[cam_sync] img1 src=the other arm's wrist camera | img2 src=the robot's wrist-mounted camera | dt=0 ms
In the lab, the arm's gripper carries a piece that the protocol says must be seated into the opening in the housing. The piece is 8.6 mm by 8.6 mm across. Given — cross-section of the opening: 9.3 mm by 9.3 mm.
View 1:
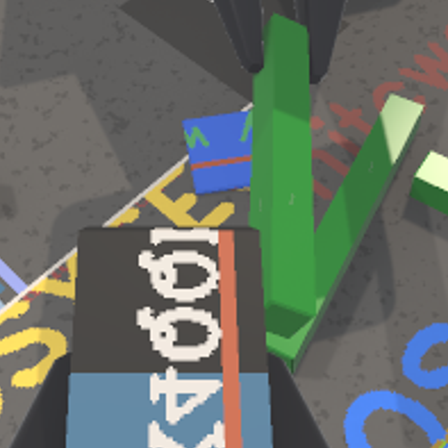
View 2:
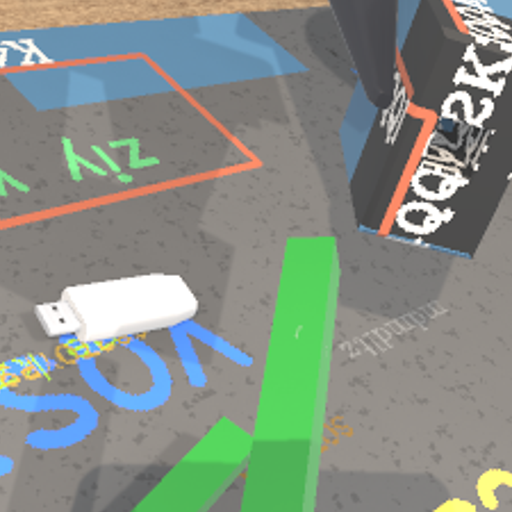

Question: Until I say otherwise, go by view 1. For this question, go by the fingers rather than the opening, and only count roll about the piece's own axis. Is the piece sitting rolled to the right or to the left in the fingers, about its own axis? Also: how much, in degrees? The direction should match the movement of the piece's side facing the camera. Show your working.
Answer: Across its tip, its midline runs from [260, 314] to [300, 328]
Square in the fingers, that would run from [258, 316] to [302, 327]
So it's rolled about 9° to the right
Answer: 9° right
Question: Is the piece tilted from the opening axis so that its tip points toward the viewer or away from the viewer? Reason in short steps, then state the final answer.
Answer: Tip at [280, 321]
50 mm back along its center line: [281, 112]
If it were straight, that would be at [264, 77]
The difference has a component of 30.1 px away from the viewer
At about 2.75 px/mm, that's 30.1 / 2.75 = 10.9 mm
Its back end leans asin(10.9 / 50) = 13° that way, so its tip points toward the viewer
Answer: Toward
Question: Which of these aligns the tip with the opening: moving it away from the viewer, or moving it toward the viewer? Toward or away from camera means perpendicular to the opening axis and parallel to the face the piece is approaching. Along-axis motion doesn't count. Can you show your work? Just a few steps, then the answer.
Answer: View 1: tip at [280, 321], opening at [174, 280]
View 2: tip at [314, 253], opening at [456, 148]
Let g be the gap along the axis, d the offset away from view 1's camera, and s the offset to the right in view 1
s ≈ 16.2 mm
In view 1 it looks -6.9 mm out along the axis: 0.92 g - 0.38 d + 0.02 s = -6.9
In view 2 it looks 7.2 mm out along the axis: 0.47 g + 0.6 d - 0.64 s = 7.2
Solving: g = 3.2 mm, d = 26.8 mm
Answer: Toward
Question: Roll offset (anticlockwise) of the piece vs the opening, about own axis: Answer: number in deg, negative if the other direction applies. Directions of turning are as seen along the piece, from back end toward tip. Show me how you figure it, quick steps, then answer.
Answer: Across its tip, its midline runs from [260, 314] to [300, 328]
Matched to the opening, that would run from [257, 319] to [303, 323]
So it's rolled about 25° anticlockwise
Answer: 25
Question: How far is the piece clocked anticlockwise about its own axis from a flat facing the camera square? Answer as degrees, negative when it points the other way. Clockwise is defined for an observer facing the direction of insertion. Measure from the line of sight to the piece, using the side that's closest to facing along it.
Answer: 30
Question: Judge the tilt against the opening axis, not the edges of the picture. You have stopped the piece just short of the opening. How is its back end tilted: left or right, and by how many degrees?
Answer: Right, 4°
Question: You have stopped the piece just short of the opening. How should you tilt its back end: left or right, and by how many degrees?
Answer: Left, 4°
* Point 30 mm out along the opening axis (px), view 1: [173, 106]
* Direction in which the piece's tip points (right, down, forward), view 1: [-0.09, 0.70, -0.71]
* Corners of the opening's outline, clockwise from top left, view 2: [442, 118], [492, 132], [470, 178], [421, 165]
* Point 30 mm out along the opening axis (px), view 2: [493, 237]
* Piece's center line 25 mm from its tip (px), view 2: [300, 355]
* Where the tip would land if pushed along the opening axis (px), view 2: [313, 244]
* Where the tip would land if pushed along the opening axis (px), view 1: [281, 340]
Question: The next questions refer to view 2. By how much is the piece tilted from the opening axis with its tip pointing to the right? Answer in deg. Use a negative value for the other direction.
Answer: 11
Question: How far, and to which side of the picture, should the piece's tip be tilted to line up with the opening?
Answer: 11° to the left
